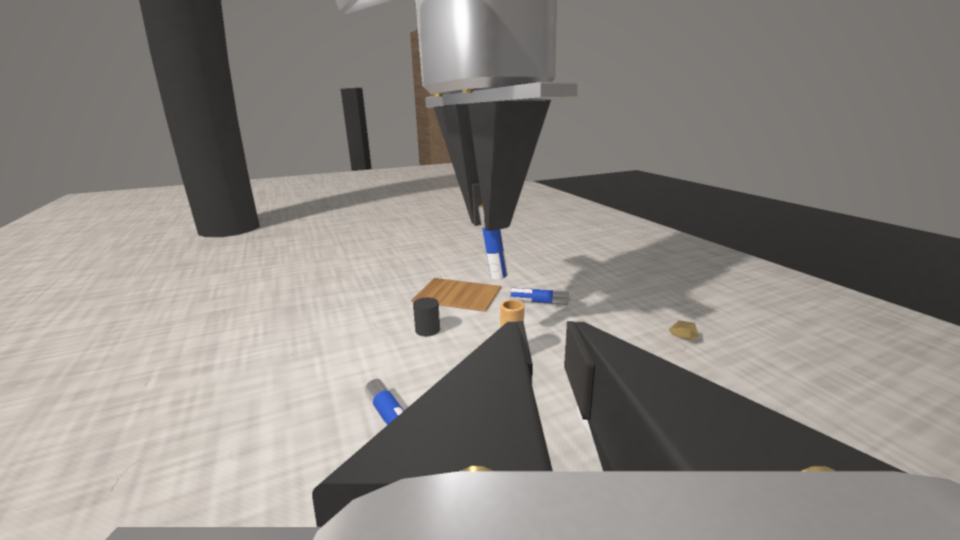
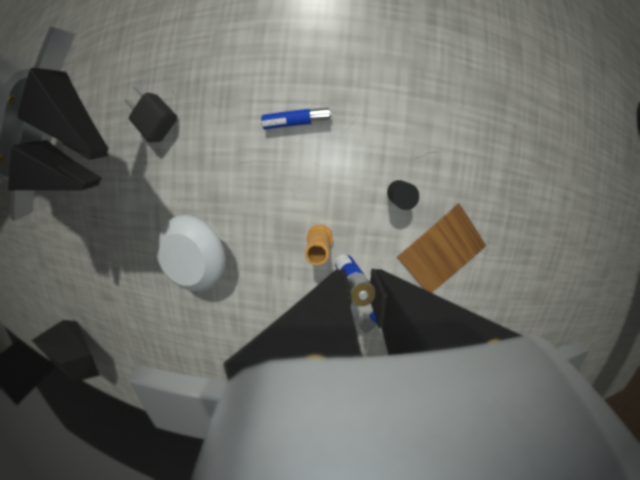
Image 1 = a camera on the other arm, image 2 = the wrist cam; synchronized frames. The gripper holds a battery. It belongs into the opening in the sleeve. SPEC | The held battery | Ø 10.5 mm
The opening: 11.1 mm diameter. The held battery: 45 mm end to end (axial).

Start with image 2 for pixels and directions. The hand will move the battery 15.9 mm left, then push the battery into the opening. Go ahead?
Not yet. Tilt the battery's tail end 7 degrees left and 6 degrees away from the camera, pivoting on its tip. Then make that move, and push it straight in.

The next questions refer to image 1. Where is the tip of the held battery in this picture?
(499, 276)

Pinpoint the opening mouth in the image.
(512, 304)

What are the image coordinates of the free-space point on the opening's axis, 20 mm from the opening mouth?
(513, 273)

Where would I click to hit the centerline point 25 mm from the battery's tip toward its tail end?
(492, 237)

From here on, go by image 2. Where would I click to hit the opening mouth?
(316, 254)

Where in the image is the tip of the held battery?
(344, 263)

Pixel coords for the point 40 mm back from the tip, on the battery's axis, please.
(360, 291)

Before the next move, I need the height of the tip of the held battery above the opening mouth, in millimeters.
11.8 mm

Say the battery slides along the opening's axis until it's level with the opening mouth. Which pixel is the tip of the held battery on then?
(343, 255)

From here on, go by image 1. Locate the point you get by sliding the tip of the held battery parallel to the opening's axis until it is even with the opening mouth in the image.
(499, 294)
